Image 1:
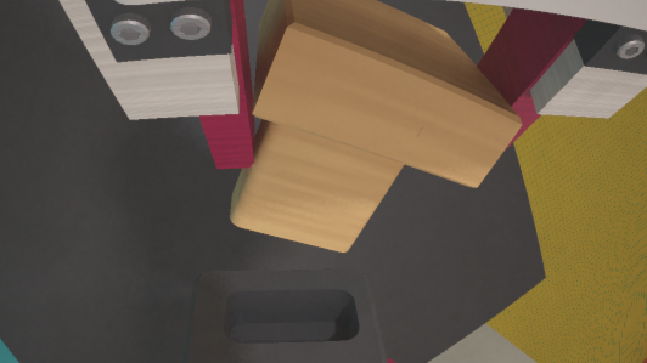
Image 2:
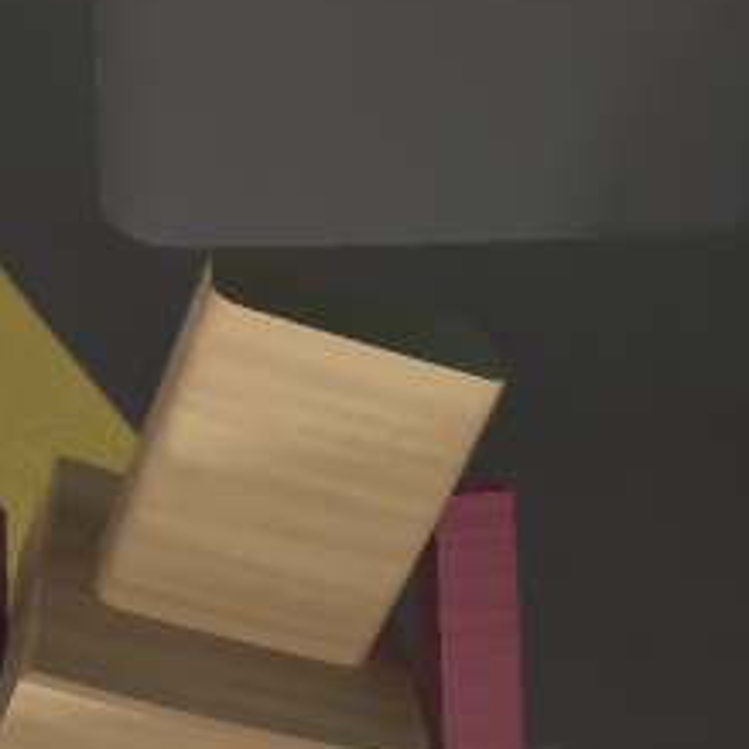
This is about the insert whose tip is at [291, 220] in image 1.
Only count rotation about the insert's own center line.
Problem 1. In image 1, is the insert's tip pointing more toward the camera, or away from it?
away
